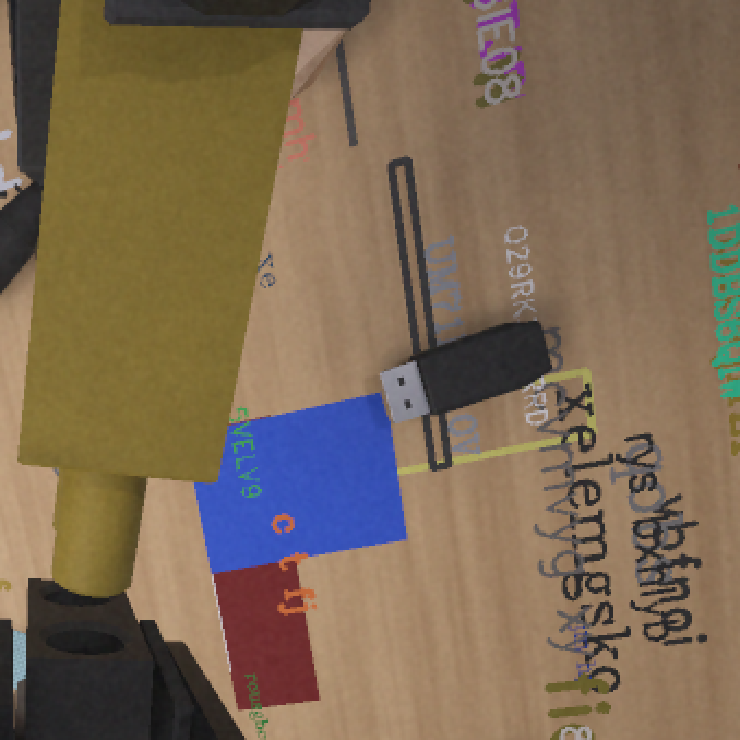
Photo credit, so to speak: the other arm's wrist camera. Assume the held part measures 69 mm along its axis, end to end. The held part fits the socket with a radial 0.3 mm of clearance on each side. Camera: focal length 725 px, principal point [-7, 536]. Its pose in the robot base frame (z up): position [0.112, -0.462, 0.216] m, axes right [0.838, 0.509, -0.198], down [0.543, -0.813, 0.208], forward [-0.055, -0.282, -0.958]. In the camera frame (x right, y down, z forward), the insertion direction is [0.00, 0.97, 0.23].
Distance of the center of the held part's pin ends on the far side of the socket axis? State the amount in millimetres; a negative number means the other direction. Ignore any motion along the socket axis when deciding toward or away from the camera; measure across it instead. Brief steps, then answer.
Tip at [87, 555], socket at [80, 613]
Gap along the axis ≈ 9.6 mm
Pushed straight in, it lands at [85, 630]
Its miss has a component of 17.0 px to the near side
Scale that way ≈ 2.63 px/mm
Offset = 17.0 / 2.63 = 6.5 mm
So: -6.5

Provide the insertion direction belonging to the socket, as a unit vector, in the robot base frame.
[0.51, -0.86, -0.02]

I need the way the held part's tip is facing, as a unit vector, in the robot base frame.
[0.43, -0.90, -0.10]

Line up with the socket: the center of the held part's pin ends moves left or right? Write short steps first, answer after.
Tip at [87, 555], socket at [80, 613]
Gap along the axis ≈ 9.6 mm
Pushed straight in, it lands at [85, 630]
Its miss has a component of 5.0 px right
Scale that way ≈ 7.81 px/mm
Offset = 5.0 / 7.81 = 0.6 mm
So: Left

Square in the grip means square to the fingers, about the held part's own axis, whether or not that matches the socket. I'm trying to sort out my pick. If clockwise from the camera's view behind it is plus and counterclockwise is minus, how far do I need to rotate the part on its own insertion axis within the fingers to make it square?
-11°

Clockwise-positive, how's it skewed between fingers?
+11°

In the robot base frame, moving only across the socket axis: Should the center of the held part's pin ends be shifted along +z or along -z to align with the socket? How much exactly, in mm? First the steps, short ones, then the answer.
Move right ≈ -0.6 mm, along [0.86, 0.51, -0.07]
Move to the far side ≈ 6.4 mm, along [-0.07, -0.02, -1.00]
z: -0.6 × -0.07 + 6.4 × -1.0 = -6.4 mm
So: 6.4 mm -z

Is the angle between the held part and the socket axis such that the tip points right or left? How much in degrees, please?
5 degrees left

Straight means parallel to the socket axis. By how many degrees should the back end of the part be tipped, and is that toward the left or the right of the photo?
5°, toward the left.

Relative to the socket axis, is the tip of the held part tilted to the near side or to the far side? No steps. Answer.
Far side

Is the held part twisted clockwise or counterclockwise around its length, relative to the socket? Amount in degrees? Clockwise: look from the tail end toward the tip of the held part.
2 degrees clockwise
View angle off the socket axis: 71 degrees
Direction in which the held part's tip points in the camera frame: [-0.08, 0.94, 0.33]
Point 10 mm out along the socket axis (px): [83, 540]
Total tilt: 7 degrees
